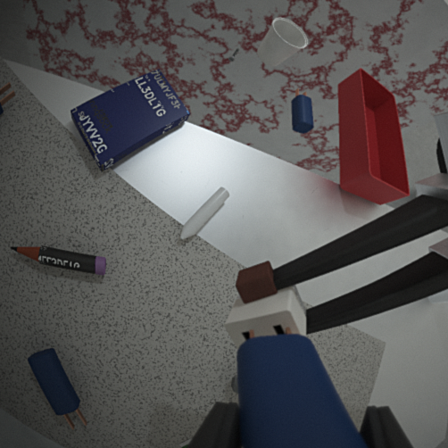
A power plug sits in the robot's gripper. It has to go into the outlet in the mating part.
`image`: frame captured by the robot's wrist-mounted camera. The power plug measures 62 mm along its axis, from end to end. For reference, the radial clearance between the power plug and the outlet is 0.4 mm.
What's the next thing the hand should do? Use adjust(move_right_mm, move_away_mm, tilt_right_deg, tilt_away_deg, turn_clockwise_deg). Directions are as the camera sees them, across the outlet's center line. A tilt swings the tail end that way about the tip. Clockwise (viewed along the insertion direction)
adjust(-1.7, 3.0, -12, 9, -20)
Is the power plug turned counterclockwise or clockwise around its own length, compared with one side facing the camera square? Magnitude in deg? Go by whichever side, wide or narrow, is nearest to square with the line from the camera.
Clockwise, 7 deg
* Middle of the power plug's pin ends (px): (269, 335)
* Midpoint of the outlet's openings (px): (264, 336)
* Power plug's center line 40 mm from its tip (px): (291, 421)
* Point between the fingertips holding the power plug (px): (302, 421)
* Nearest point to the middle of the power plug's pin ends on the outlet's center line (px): (263, 340)
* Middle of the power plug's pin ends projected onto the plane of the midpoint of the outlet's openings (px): (270, 331)
